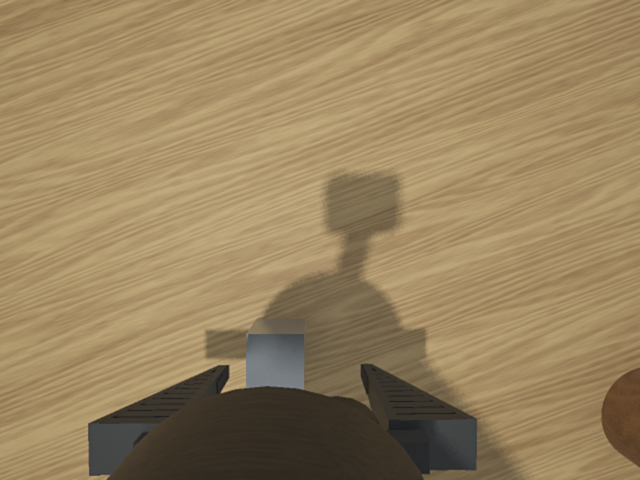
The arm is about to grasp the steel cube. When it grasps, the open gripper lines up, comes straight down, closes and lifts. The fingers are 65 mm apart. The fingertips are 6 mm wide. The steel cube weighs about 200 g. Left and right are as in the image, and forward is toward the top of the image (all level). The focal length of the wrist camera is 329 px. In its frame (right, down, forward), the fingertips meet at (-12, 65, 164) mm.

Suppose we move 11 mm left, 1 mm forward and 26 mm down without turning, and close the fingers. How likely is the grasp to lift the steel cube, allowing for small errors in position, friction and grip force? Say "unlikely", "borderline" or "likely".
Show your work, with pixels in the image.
Open fingertips: (222, 349) and (335, 348)
Their height above the table: 10 mm
Way in: clear.
The fingers overlap it by 20 mm from their tips.
Width at the pads: 29 mm
Once gripped, the pads press on it head-on.
Weight: about 200 g
Center of mass: (278, 352), 0 mm horizontally from the middle of where it's gripped
The pads can hold that.
Answer: likely

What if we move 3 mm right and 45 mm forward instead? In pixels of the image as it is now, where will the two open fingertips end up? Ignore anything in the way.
(235, 281) and (366, 280)

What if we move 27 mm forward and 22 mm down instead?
(239, 307) and (355, 306)
